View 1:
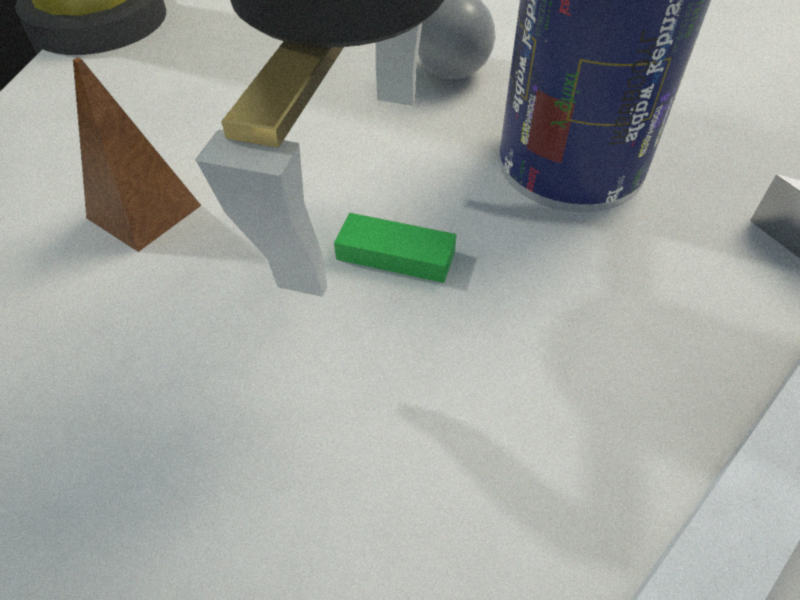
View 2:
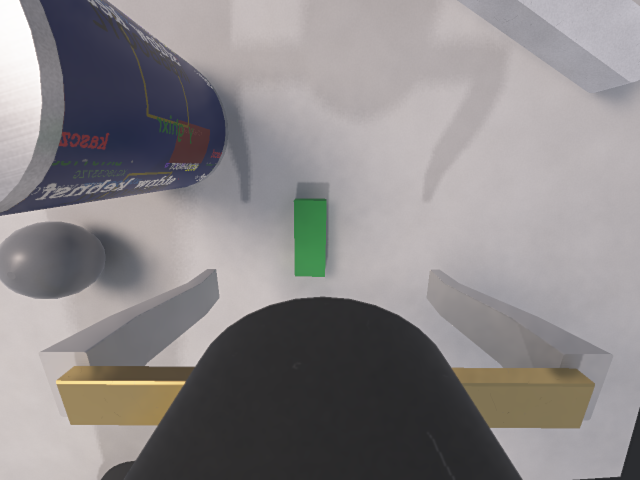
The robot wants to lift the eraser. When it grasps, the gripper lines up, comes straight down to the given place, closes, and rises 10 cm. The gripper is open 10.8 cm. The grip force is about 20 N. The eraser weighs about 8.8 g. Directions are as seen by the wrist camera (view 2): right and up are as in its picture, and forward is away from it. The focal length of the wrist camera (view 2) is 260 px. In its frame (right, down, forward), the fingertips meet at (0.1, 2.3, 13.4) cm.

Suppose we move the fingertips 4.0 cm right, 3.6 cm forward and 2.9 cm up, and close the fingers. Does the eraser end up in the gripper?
No.

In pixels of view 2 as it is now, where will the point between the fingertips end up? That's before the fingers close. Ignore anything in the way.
(383, 230)

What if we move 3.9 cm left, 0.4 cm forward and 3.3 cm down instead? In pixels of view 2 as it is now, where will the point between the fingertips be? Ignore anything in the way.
(248, 344)
